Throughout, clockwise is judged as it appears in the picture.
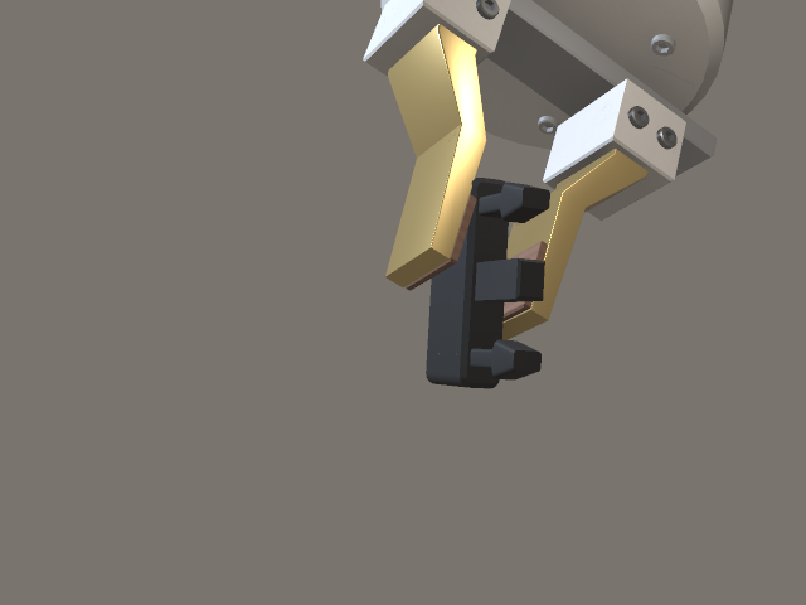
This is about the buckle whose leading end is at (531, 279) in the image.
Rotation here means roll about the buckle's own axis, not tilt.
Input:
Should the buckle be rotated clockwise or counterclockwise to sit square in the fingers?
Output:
Clockwise
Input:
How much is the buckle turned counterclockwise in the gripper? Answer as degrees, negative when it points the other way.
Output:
24
